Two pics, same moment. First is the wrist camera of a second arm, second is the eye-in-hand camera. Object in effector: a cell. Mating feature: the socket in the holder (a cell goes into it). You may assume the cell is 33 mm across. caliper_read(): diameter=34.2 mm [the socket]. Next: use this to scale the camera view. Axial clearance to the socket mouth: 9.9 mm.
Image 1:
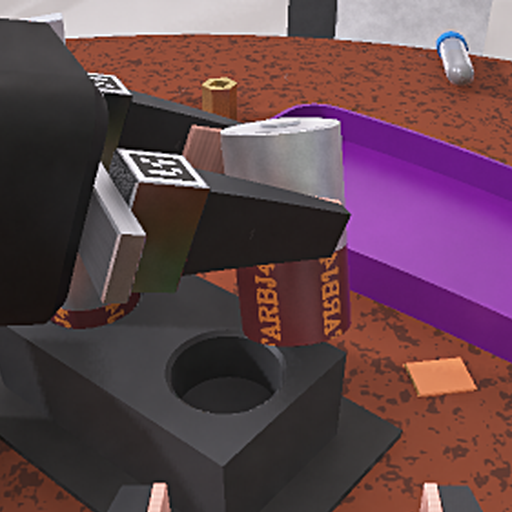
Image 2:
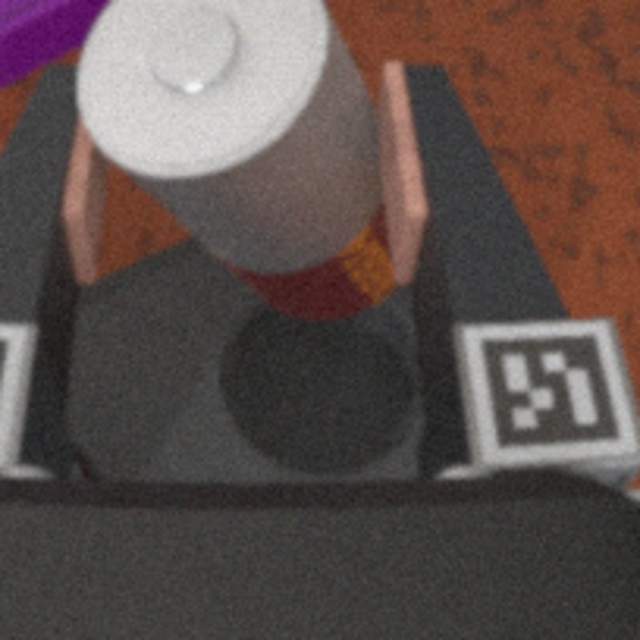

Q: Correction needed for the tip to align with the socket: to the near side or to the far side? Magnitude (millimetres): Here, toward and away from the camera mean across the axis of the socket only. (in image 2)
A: Near side, 22.3 mm
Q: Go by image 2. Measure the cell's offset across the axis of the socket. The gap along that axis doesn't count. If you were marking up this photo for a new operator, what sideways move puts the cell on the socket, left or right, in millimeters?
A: Right, 6.4 mm
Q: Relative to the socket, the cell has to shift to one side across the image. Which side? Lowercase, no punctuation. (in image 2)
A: right
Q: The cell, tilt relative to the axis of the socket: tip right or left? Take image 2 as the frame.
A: Right
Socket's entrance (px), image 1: [225, 369]
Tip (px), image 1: [296, 325]
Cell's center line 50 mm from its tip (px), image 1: [283, 163]
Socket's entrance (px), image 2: [325, 372]
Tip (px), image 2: [328, 229]
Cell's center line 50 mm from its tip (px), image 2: [227, 94]
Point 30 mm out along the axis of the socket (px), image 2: [341, 331]
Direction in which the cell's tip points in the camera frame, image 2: [0.34, 0.45, 0.83]
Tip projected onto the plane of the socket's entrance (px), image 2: [324, 247]
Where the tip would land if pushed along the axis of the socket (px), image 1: [295, 349]
